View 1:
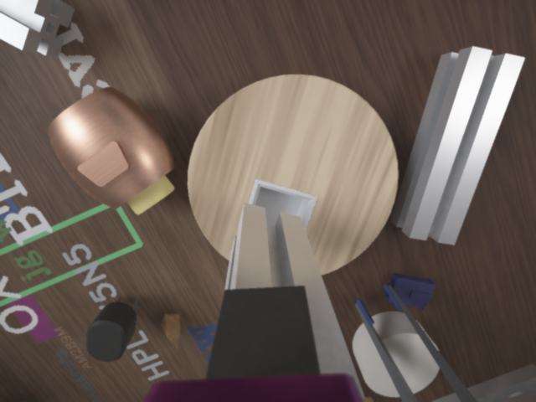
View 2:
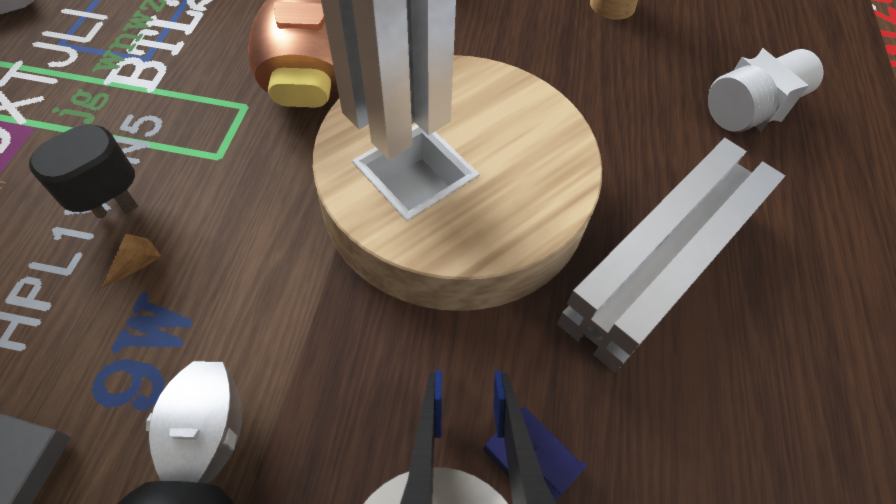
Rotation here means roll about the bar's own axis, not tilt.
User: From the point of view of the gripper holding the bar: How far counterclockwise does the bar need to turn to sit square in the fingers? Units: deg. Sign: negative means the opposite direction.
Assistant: 19
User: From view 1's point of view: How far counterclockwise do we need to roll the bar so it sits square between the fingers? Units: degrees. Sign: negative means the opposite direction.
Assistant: 19
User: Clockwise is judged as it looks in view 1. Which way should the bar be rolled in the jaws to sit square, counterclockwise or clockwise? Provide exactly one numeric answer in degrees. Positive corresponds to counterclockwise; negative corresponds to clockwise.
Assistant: 19
